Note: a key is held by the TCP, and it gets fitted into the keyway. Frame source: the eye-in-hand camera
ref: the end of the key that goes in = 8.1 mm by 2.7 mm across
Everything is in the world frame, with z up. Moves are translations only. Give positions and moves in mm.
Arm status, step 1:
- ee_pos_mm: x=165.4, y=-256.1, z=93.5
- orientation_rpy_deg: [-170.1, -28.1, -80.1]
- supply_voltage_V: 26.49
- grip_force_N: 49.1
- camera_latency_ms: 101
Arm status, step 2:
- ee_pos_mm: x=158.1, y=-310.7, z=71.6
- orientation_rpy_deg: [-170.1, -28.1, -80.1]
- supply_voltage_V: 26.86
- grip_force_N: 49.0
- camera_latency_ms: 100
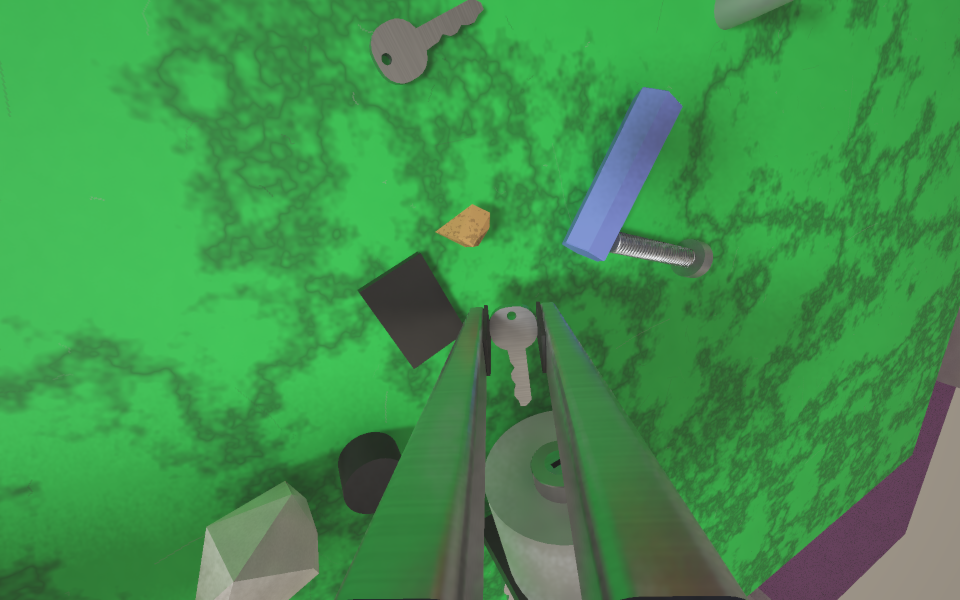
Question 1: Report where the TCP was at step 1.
x=165.4, y=-256.1, z=93.5
